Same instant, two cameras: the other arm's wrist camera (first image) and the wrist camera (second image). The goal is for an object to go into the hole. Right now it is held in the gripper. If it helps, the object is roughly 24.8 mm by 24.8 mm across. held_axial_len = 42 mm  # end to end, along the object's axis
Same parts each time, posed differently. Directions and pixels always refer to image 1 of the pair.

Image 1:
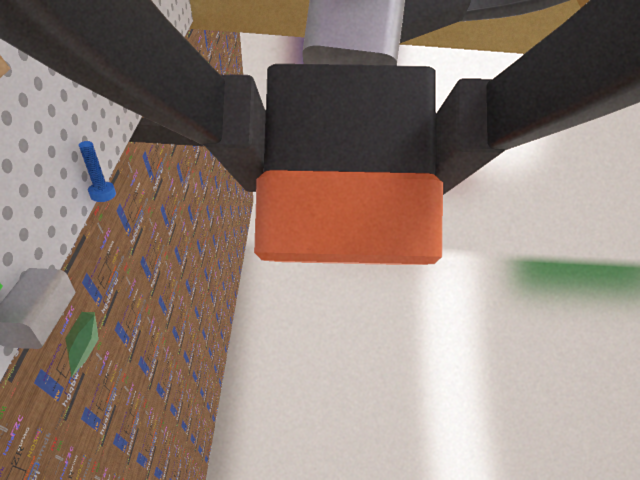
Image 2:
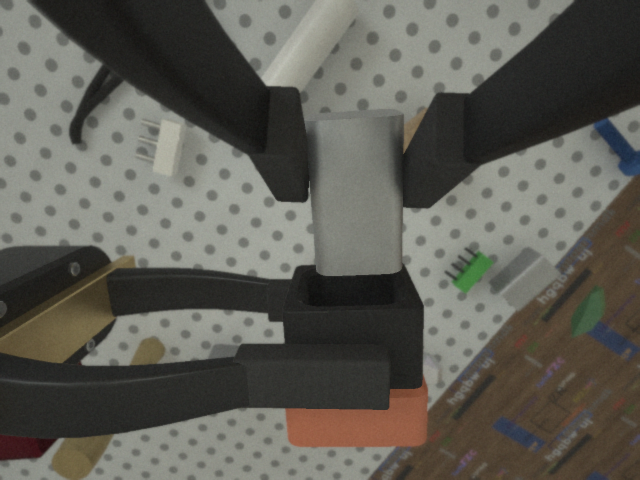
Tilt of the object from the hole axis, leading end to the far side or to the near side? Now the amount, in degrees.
0°
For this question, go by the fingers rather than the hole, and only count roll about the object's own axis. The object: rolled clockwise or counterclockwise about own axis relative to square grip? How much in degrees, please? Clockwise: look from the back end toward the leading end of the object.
Counterclockwise, 1°
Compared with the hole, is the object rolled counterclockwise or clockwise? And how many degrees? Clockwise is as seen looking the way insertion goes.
0°
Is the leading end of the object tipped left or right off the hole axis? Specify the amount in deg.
Left, 6°
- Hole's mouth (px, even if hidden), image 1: (347, 99)

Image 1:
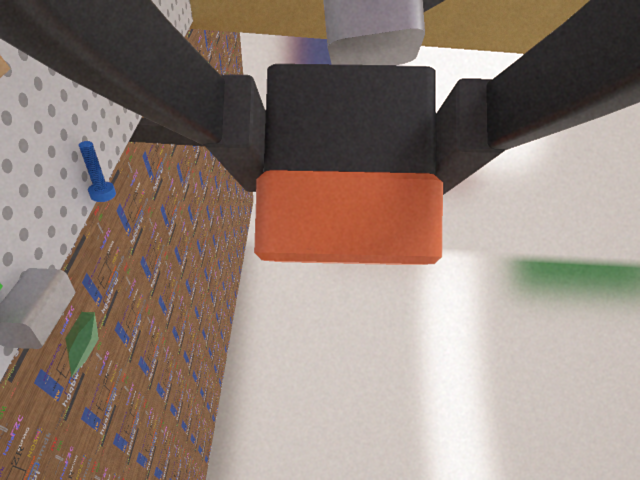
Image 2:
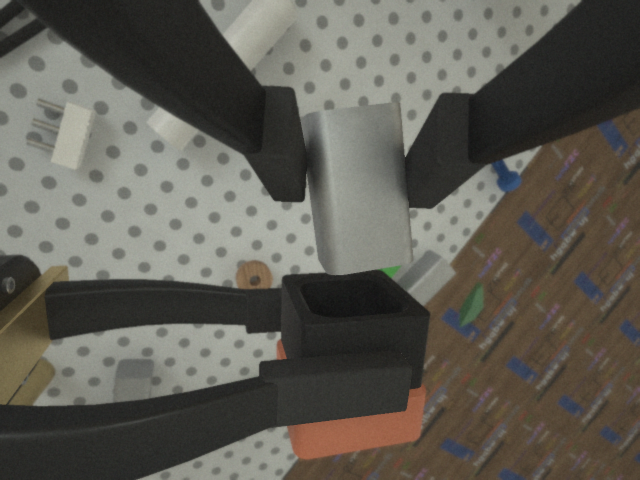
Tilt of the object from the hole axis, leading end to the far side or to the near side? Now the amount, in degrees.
Far side, 9°
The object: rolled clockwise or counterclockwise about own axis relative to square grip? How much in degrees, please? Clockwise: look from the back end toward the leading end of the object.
Counterclockwise, 11°
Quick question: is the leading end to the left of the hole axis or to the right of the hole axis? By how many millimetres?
Right, 7.3 mm
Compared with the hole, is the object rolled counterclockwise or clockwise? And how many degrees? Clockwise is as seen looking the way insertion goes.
Clockwise, 6°
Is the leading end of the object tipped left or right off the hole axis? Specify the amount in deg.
Right, 6°
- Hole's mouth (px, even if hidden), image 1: (347, 99)

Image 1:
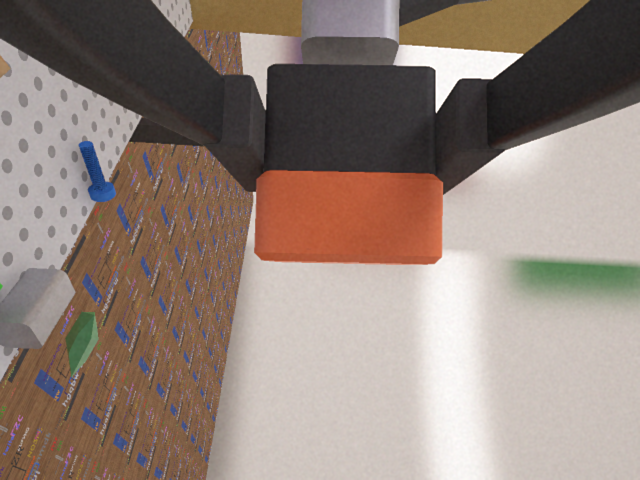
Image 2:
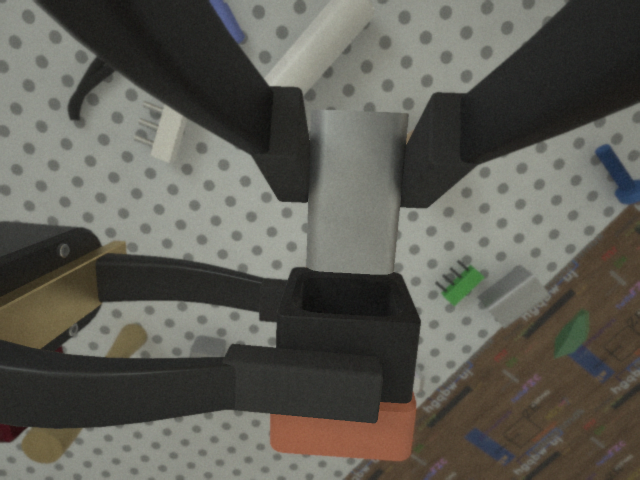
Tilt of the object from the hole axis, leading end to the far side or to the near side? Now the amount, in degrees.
0°
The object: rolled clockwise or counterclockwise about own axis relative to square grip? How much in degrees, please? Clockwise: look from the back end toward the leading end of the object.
0°
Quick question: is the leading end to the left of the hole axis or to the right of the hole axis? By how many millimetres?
0.0 mm
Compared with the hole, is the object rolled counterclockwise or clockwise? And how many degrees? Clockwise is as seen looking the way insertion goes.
0°
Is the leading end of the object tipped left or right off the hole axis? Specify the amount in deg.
0°
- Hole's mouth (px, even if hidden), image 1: (347, 99)

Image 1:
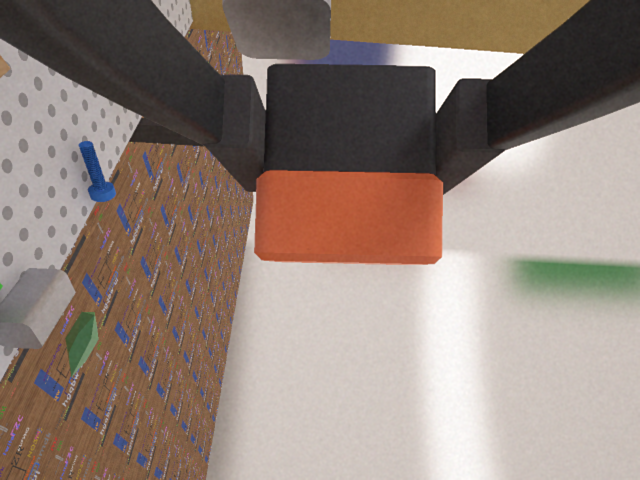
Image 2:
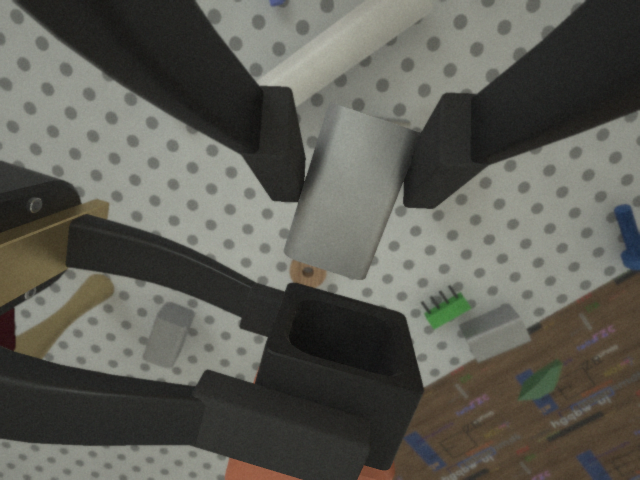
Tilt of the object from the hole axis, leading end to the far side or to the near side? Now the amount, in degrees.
Near side, 2°
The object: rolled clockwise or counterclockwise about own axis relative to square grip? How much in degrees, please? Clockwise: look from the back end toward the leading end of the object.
Clockwise, 1°
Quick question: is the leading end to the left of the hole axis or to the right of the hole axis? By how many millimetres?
Left, 17.8 mm
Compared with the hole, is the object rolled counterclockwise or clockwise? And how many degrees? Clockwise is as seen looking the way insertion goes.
0°
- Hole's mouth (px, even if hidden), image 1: (347, 99)

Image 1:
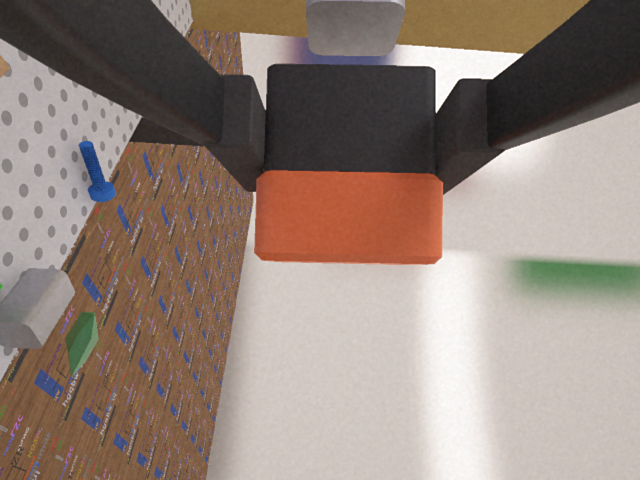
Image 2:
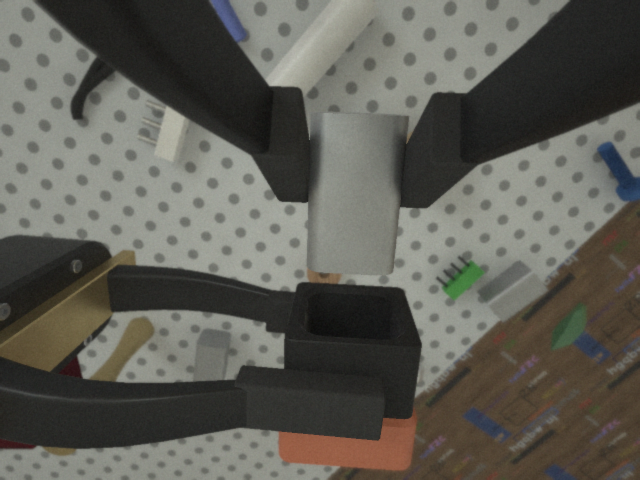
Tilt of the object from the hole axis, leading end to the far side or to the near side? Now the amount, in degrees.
0°
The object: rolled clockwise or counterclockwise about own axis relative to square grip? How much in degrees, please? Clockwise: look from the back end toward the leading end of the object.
0°
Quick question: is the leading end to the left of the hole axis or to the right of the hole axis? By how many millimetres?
Right, 1.2 mm
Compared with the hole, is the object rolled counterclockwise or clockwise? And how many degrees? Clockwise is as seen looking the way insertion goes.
0°
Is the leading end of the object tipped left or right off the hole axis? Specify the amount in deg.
0°
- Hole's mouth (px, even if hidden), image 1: (347, 99)

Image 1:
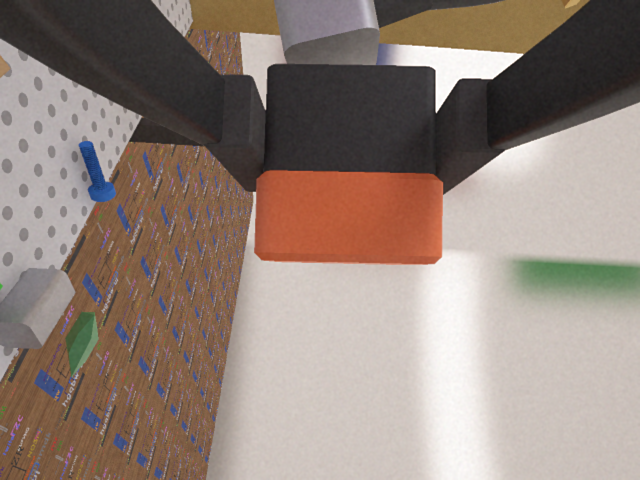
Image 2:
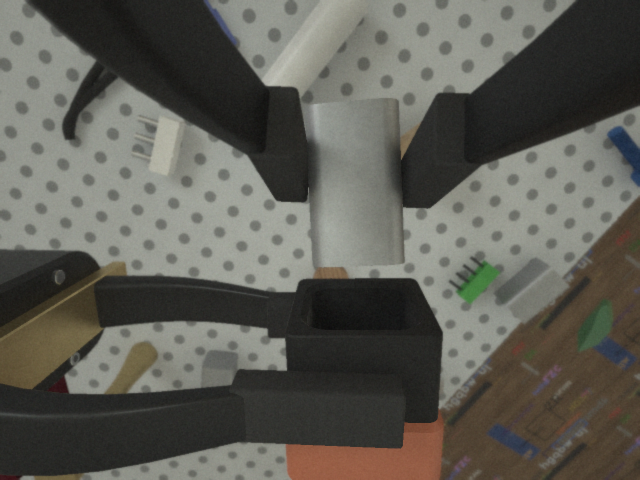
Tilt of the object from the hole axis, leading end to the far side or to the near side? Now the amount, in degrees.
Far side, 2°
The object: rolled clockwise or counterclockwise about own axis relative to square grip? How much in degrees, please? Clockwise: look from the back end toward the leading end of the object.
Clockwise, 5°
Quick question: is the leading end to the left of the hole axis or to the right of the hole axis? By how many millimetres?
Left, 4.1 mm
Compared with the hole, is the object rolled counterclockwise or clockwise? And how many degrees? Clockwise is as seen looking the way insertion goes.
Clockwise, 4°
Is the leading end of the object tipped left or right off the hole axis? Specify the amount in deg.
Right, 12°
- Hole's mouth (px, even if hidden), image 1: (347, 99)
